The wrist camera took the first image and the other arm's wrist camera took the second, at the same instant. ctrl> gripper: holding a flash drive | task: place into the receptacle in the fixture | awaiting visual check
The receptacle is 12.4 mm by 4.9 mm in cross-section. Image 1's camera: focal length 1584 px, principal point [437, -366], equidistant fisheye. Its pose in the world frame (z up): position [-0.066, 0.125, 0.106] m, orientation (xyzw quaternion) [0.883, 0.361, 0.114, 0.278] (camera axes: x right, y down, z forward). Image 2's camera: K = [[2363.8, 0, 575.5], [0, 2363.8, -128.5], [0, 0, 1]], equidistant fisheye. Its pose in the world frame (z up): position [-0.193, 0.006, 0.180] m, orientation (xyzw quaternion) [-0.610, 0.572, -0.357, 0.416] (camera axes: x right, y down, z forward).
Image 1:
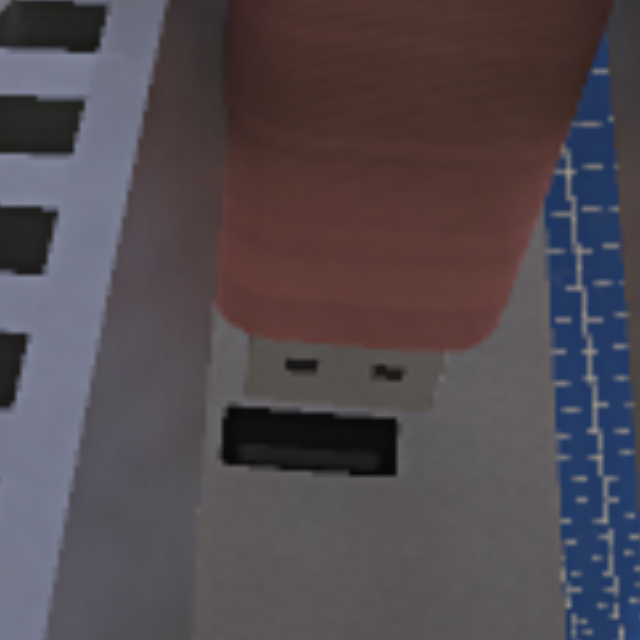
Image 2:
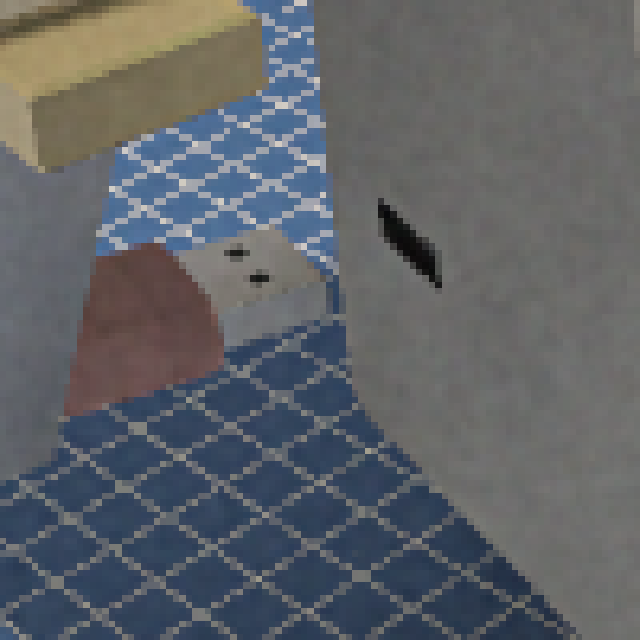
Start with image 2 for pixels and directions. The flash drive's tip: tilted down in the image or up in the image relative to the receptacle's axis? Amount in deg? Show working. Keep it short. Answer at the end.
Tip at [302, 269]
20 mm back along its center line: [111, 327]
If it were straight, that would be at [114, 334]
The difference has a component of 7.1 px up in the image
At about 10.63 px/mm, that's 7.1 / 10.63 = 0.7 mm
Its rear end leans asin(0.7 / 20) = 2° that way, so its tip points down in the image
Answer: 2° down

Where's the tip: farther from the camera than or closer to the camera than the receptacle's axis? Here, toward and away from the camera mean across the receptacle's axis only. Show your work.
Image 2: tip at [302, 269], receptacle at [408, 243]
Image 1: tip at [338, 377], receptacle at [310, 441]
Let g be the gap along the axis, d the offset away from image 2's camera, and s the offset downward in image 2
s ≈ -1.0 mm
In image 2 it looks 10.5 mm out along the axis: 0.93 g + 0.37 d = 10.5
In image 1 it looks 1.2 mm across the axis (right is positive): 0.77 d - 0.63 s = 1.2
Solving: g = 11.0 mm, d = 0.7 mm
Answer: farther
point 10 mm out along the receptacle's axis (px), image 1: [319, 377]
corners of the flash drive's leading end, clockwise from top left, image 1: [247, 339], [430, 354], [430, 414], [242, 399]
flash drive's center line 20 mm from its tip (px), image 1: [371, 219]
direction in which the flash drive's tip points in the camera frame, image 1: [-0.14, 0.80, 0.59]
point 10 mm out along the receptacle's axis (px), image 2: [318, 275]
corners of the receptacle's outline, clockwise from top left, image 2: [377, 195], [437, 250], [441, 292], [381, 236]
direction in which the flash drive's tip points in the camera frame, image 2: [0.85, -0.21, 0.47]
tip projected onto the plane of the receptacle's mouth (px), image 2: [402, 234]
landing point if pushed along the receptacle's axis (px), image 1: [326, 448]

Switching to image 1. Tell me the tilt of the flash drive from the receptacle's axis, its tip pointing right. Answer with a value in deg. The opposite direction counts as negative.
-1
